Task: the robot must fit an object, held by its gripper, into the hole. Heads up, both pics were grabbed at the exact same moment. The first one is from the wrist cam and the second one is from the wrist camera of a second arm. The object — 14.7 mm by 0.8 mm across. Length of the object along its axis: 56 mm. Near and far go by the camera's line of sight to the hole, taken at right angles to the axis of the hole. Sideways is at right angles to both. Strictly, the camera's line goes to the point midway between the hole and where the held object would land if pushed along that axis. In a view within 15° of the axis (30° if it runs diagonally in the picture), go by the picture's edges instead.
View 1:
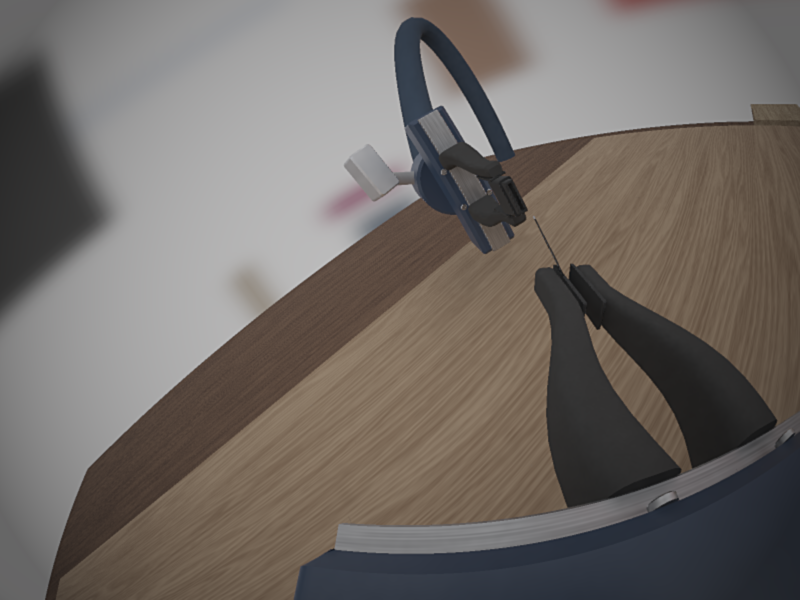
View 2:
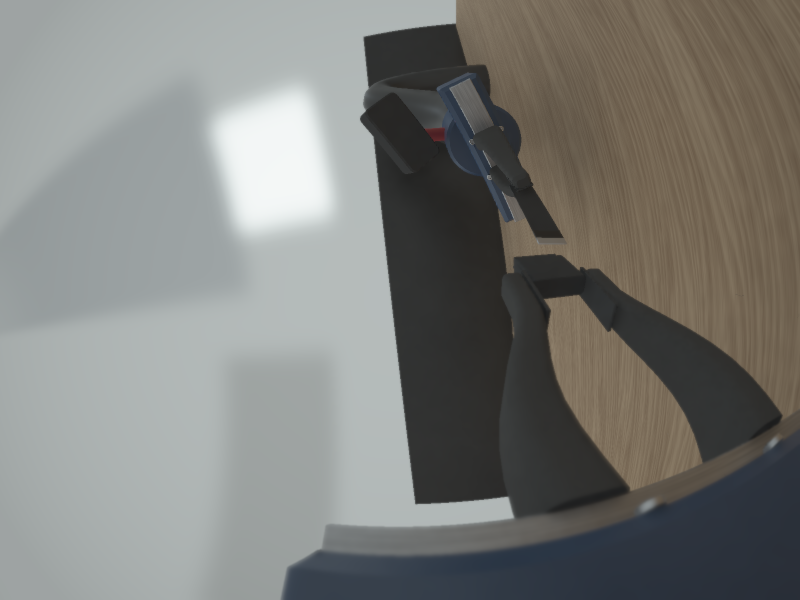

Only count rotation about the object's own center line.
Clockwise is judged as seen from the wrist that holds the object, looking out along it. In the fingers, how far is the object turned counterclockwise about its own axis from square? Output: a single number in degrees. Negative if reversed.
27.9

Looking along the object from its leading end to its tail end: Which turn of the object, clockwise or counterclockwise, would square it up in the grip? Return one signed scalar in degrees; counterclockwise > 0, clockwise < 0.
27.9

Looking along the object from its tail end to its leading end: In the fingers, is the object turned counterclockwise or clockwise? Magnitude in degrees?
counterclockwise, 27.9°
